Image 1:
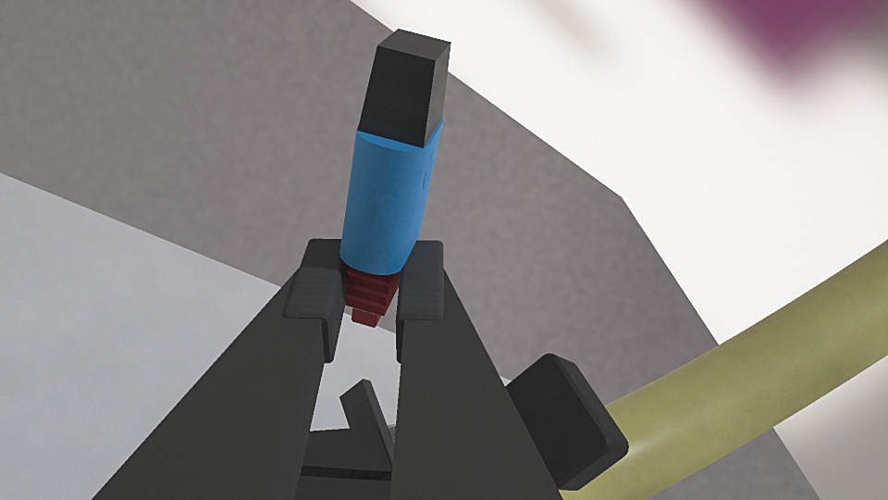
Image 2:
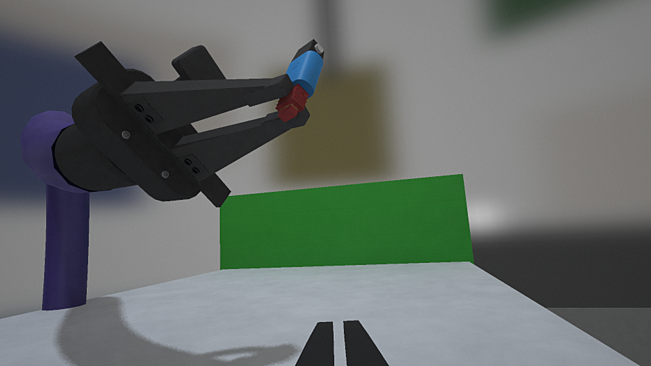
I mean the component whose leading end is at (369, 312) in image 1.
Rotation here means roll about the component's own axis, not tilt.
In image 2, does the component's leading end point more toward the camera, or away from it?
toward

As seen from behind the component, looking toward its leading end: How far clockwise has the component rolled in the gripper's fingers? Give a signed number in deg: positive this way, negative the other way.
12
